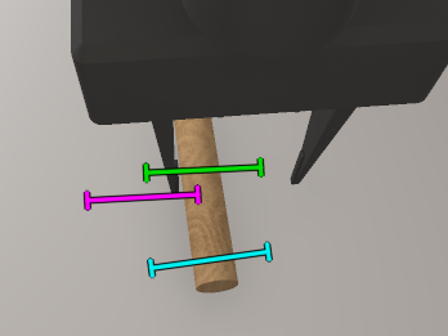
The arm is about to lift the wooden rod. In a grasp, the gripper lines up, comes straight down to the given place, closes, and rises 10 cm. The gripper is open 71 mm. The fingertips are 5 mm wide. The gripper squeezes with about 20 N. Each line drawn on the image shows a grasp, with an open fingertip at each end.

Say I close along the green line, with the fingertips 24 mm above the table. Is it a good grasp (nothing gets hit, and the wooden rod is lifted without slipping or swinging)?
No
